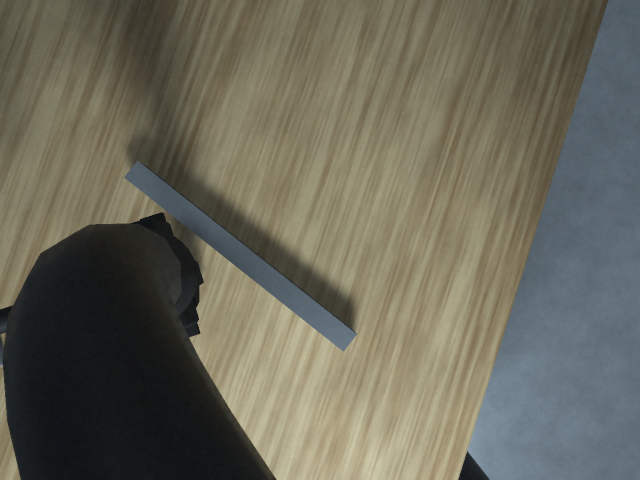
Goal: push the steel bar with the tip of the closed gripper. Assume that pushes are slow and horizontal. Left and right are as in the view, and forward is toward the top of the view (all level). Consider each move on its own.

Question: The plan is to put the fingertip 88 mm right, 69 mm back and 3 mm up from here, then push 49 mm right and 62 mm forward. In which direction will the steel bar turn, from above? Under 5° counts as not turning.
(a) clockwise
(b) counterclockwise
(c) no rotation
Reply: b

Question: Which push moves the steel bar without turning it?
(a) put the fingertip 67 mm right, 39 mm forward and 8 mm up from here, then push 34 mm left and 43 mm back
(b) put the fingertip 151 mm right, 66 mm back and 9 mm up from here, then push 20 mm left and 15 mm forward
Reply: (b)

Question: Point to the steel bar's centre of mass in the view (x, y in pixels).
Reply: (241, 255)

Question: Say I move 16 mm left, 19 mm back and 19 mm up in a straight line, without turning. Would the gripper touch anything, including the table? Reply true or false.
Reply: false

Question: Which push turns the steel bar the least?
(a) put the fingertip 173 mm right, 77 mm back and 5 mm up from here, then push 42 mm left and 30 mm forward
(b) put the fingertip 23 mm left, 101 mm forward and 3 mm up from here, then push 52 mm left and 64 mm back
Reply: (a)

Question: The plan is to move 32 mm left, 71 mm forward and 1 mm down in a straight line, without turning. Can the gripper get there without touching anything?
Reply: No.
